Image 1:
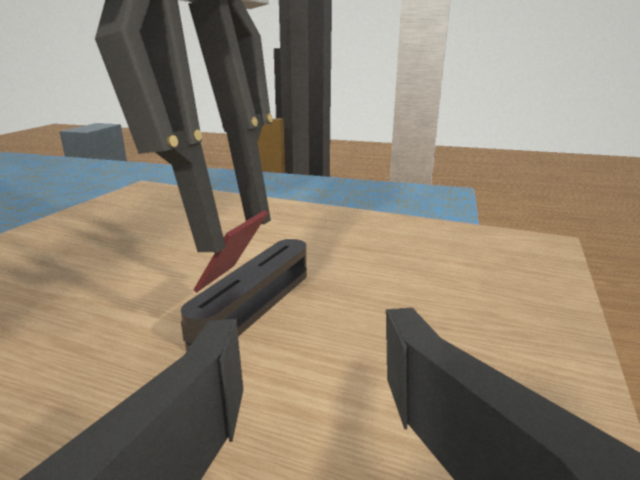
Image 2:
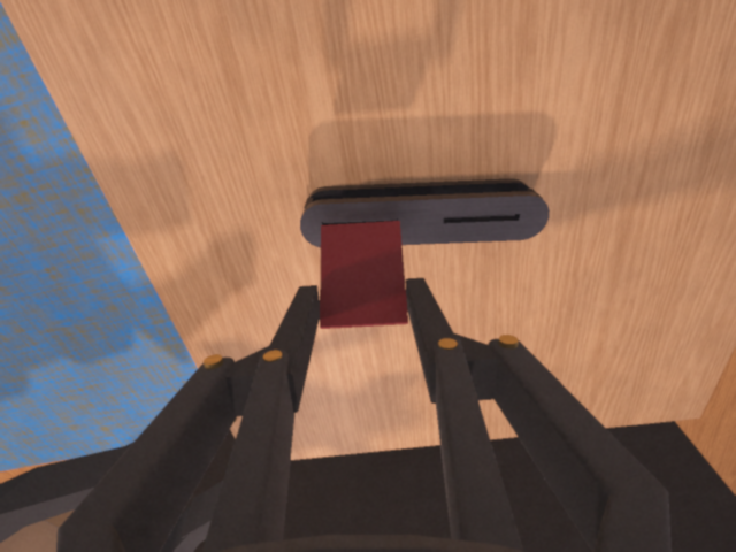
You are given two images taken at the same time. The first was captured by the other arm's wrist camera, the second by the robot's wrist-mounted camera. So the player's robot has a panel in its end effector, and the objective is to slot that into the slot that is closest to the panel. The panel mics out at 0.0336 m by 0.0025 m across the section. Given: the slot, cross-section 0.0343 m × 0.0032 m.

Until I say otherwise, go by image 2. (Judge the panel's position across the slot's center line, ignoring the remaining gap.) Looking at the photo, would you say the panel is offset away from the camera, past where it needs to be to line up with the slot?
No
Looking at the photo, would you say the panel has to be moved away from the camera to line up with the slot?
Yes
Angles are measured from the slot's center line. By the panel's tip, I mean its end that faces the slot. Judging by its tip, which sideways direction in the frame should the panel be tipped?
Right
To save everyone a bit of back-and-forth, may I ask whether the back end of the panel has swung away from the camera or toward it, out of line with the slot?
Away
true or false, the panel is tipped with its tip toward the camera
true
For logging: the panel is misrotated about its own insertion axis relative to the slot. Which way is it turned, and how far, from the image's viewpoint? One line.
counterclockwise 2 degrees
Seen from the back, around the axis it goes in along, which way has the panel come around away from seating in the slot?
Counterclockwise
